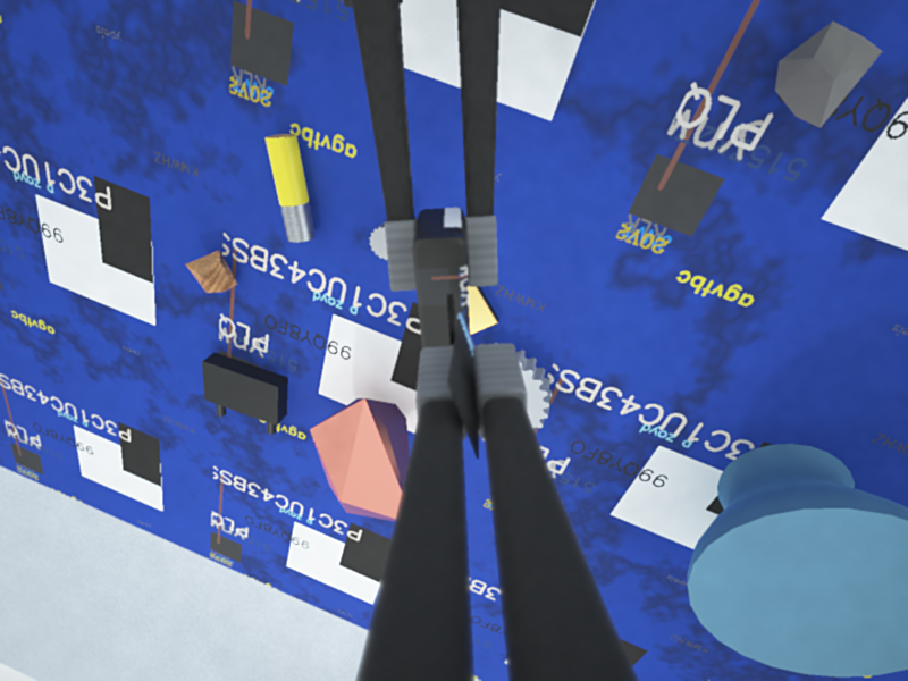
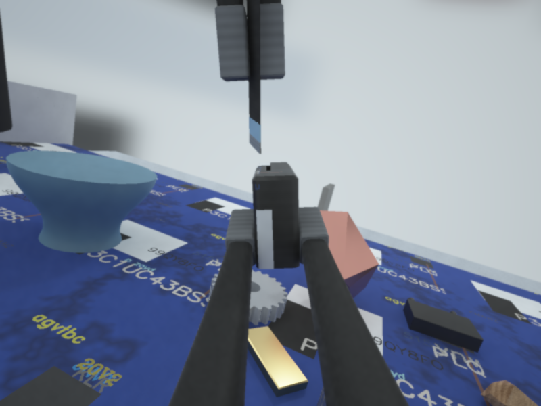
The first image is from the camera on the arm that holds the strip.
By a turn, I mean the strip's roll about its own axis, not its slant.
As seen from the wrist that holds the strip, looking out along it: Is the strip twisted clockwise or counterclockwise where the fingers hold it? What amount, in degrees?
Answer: 17° counterclockwise
